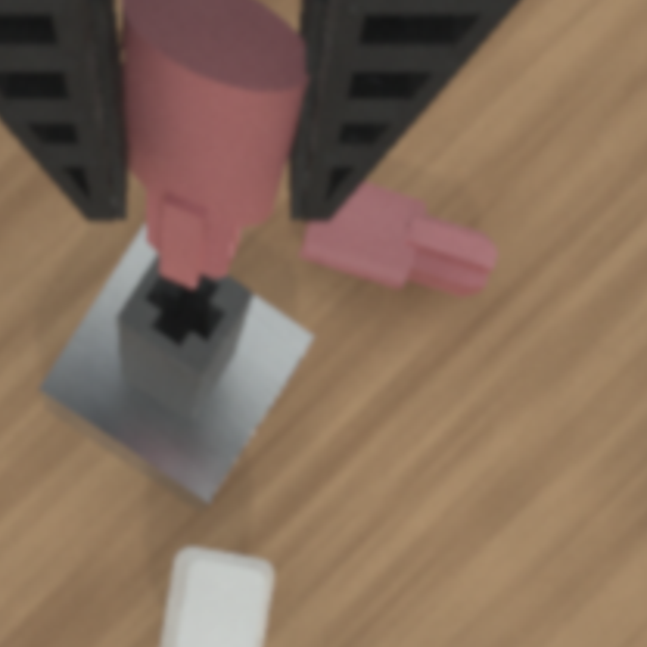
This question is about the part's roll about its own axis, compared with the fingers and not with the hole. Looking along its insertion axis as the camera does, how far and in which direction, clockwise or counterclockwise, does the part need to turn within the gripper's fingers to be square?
It needs to turn 21.3° counterclockwise in the fingers.

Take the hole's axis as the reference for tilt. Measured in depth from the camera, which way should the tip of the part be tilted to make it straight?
Away from the camera

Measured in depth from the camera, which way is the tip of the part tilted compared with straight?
Toward the camera

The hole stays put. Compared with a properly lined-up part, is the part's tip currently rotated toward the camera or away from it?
The tip is rotated 2.2° toward the camera.

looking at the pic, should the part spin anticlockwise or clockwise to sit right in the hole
clockwise

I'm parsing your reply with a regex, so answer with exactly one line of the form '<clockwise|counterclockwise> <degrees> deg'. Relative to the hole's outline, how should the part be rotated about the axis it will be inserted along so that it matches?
clockwise 11.2 deg

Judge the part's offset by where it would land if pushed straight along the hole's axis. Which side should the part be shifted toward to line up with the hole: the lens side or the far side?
the far side

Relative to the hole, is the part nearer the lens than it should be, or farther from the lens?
Nearer
